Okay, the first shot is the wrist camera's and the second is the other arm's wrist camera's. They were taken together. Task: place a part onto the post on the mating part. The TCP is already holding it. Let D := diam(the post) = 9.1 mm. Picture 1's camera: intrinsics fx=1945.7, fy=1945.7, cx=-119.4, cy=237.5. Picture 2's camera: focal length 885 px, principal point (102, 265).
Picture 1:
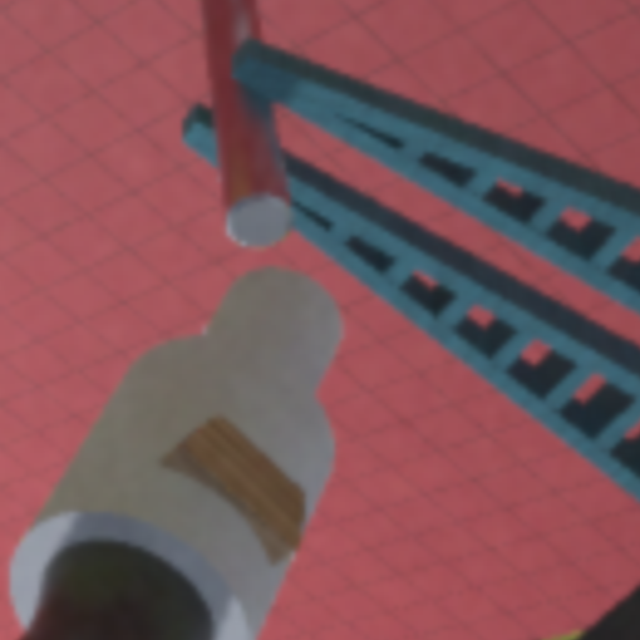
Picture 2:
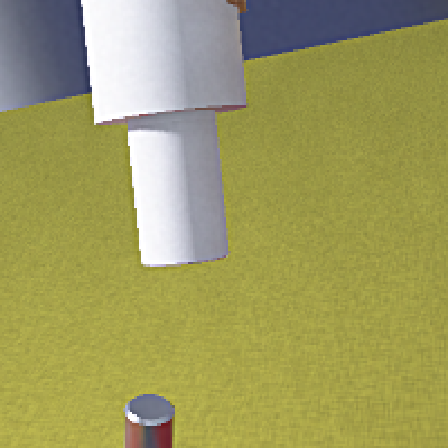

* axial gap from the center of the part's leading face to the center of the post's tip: 27.8 mm
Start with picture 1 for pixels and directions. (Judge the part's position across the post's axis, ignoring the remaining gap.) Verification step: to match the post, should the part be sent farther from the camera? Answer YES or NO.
YES
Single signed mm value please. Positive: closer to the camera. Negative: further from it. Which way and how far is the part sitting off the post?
6.5
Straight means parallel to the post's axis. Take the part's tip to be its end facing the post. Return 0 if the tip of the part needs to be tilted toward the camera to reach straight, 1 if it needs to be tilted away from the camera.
0
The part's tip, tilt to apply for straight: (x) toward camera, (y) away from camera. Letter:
x
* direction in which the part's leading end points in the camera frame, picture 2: [0.11, 0.99, 0.10]
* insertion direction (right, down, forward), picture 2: [0.01, 0.89, 0.45]
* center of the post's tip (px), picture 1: (259, 224)
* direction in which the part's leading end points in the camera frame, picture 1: [0.43, -0.49, 0.76]
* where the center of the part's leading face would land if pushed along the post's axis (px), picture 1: (262, 184)
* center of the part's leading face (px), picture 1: (282, 317)
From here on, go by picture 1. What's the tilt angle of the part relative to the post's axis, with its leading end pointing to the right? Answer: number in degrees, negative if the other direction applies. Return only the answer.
20.2
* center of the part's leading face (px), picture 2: (185, 259)
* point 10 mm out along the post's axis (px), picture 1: (266, 270)
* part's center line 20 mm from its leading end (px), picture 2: (173, 140)
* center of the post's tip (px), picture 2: (149, 406)
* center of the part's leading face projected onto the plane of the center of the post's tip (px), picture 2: (181, 396)
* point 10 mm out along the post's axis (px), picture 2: (150, 359)
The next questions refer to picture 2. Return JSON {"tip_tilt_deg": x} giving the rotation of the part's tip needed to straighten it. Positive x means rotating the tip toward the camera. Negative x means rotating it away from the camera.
{"tip_tilt_deg": -20.8}
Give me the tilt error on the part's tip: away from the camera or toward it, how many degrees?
Toward the camera, 20.8°
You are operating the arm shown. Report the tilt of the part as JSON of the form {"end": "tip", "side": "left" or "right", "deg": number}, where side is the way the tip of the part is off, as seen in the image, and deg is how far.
{"end": "tip", "side": "right", "deg": 7.3}
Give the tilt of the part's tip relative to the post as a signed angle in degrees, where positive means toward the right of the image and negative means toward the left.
+7.3°
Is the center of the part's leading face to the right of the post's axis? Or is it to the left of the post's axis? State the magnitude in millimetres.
5.6 mm right
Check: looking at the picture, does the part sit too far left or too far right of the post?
Too far right
